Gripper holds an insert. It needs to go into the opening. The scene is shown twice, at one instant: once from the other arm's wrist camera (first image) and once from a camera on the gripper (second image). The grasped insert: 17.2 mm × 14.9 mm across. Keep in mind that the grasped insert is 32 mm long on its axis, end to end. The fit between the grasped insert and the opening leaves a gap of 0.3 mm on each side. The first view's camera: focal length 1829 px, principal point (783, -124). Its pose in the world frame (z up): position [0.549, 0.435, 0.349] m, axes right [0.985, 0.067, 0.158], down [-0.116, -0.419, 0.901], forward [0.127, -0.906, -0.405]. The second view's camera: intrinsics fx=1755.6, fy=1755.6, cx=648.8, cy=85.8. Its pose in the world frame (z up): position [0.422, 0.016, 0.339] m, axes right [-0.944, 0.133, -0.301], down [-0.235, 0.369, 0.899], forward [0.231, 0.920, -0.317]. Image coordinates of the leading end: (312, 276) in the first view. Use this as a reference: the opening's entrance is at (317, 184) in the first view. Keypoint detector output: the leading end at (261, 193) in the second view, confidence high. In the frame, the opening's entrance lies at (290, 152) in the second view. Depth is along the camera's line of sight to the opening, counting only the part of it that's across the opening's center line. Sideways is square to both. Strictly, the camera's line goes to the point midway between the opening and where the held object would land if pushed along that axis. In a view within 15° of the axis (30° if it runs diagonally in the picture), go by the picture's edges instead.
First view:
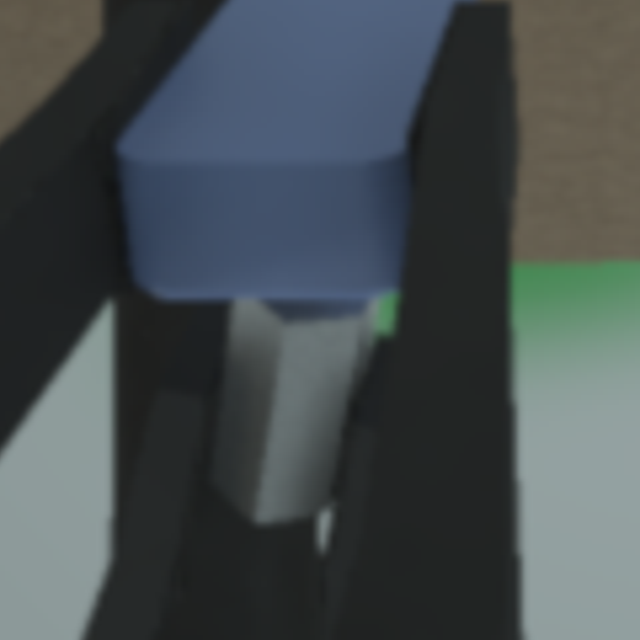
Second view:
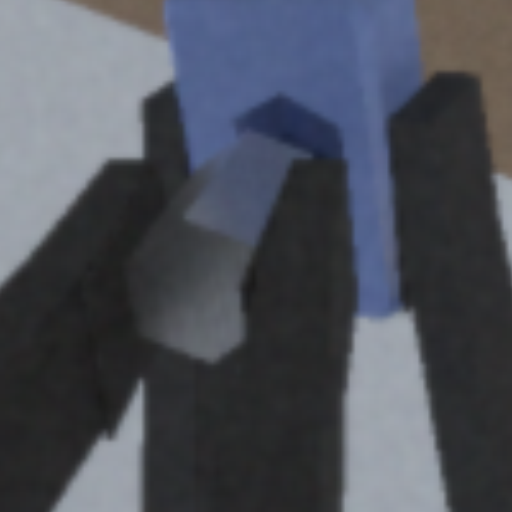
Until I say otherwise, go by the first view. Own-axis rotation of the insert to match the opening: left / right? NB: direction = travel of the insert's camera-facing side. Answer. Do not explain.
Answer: Right
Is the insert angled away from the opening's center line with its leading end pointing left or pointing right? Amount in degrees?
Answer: Right, 11 degrees
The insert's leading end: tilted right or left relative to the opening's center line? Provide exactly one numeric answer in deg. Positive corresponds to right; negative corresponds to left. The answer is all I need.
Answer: +11
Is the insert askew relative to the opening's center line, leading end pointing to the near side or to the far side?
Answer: Near side
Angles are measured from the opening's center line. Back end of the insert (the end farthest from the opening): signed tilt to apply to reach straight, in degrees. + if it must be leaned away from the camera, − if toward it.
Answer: -13°
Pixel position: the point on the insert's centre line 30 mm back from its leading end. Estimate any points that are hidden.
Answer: (282, 461)
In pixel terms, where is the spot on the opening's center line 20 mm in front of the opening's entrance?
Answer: (330, 338)
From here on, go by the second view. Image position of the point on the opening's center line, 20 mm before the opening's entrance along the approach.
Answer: (222, 227)
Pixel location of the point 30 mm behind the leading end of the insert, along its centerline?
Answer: (201, 285)
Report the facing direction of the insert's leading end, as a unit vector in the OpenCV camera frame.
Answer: [0.01, -0.28, 0.96]
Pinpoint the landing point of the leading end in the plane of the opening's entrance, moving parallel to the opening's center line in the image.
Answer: (300, 149)
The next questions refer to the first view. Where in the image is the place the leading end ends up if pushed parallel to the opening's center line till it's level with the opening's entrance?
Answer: (304, 181)
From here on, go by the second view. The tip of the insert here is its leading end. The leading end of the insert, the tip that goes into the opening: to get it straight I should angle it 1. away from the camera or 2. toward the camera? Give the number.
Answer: 2
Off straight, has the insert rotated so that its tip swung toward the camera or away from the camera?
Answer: Away from the camera
